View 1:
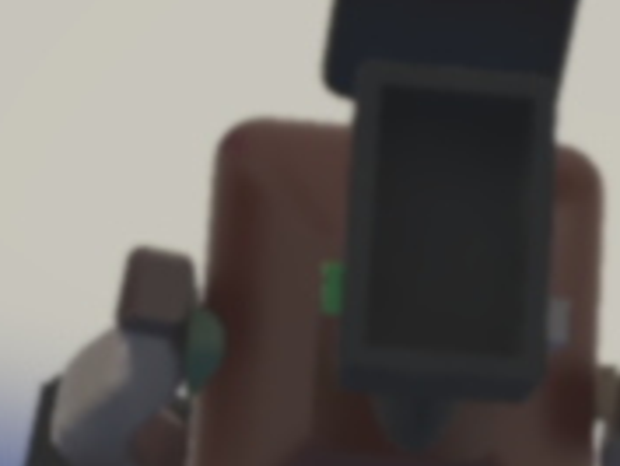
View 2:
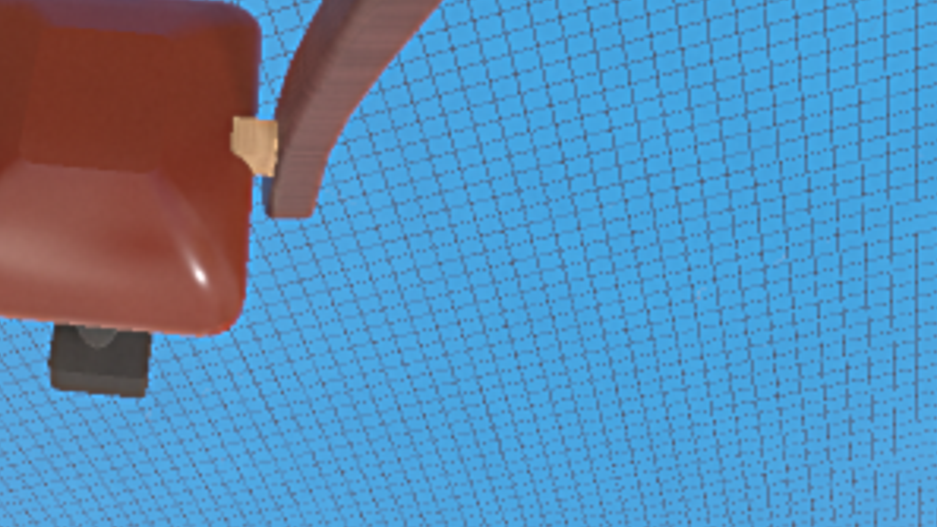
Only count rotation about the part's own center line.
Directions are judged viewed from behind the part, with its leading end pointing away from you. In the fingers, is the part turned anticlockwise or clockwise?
Clockwise
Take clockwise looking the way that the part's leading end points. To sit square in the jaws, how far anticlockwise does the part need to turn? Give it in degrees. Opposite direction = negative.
7
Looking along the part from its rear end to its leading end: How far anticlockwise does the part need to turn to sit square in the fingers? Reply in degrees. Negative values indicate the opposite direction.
7
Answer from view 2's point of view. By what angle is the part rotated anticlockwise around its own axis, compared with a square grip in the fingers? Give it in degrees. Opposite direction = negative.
-7
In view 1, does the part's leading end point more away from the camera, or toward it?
Toward
